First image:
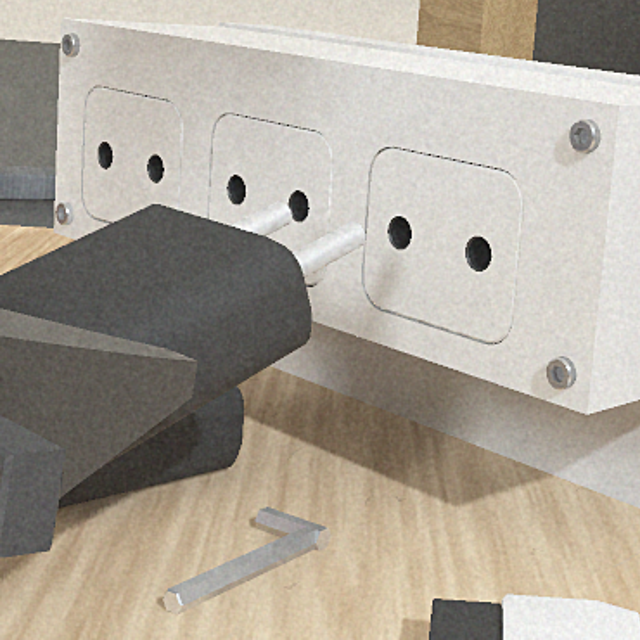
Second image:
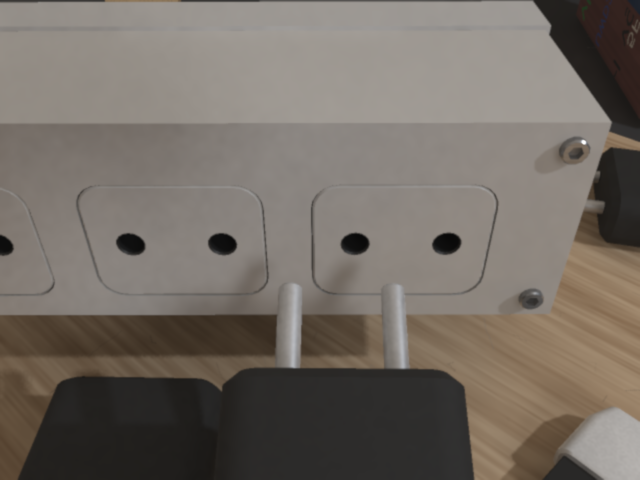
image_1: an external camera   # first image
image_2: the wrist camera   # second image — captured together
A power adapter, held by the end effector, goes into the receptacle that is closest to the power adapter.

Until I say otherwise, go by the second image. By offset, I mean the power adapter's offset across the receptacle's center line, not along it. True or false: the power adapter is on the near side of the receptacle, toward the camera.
True
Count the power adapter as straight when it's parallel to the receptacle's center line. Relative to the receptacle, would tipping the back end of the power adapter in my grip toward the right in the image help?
Yes
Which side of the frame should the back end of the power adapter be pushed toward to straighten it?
Right
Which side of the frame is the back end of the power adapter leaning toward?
Left
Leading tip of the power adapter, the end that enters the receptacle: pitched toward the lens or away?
Toward the lens
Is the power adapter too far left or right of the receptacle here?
left
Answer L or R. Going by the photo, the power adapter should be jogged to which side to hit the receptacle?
R
